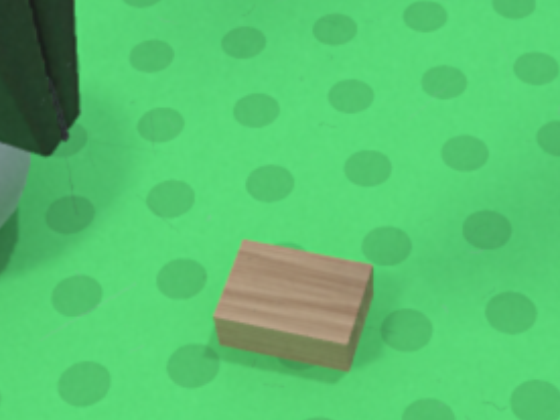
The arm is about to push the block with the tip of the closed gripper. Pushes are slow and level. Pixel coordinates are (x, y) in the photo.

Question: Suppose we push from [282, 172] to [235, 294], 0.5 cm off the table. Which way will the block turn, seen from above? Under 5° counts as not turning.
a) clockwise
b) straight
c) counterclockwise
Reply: c
